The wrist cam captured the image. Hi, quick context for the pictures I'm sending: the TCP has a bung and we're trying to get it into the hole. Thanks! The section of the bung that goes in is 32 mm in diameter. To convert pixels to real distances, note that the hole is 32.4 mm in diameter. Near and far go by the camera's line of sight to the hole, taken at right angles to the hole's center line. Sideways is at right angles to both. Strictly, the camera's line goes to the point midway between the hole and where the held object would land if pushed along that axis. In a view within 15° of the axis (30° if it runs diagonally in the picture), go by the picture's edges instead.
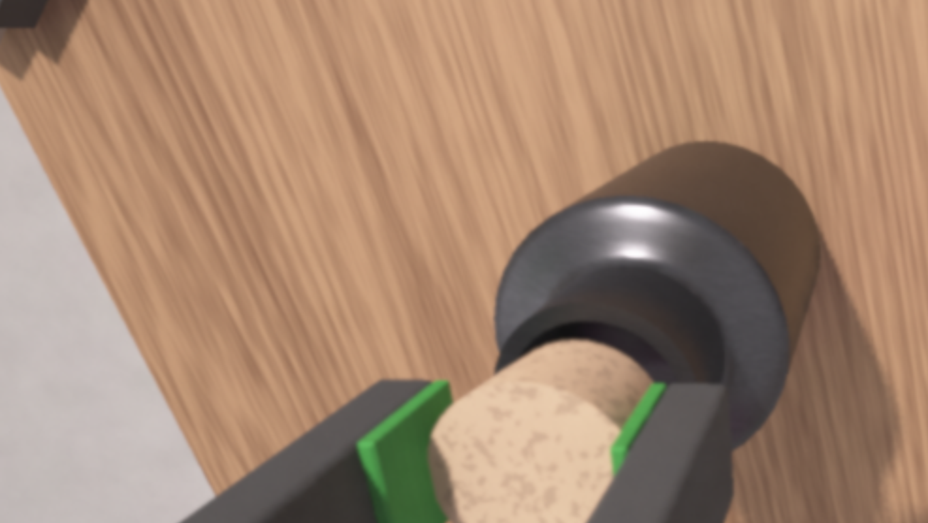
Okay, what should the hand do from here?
It's lined up and straight, so push it straight in.
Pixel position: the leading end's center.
[585, 416]
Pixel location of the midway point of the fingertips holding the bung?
[559, 440]
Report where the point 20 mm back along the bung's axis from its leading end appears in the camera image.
[543, 471]
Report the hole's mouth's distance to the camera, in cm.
17.1 cm
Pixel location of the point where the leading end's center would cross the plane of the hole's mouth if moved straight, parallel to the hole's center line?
[597, 401]
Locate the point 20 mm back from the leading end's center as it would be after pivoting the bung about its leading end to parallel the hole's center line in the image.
[543, 471]
